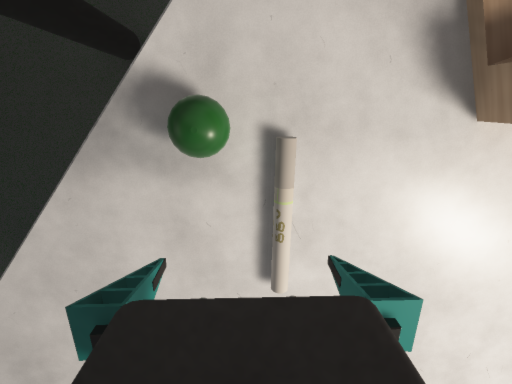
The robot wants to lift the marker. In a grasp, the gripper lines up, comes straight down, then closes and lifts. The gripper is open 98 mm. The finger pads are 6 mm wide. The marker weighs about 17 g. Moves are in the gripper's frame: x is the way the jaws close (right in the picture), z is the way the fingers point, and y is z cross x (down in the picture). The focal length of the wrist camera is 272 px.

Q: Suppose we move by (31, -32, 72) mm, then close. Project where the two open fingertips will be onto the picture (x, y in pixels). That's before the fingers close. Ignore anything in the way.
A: (225, 179) and (342, 178)

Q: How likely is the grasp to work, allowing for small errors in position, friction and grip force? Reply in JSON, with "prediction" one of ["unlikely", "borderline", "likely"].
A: {"prediction": "likely"}
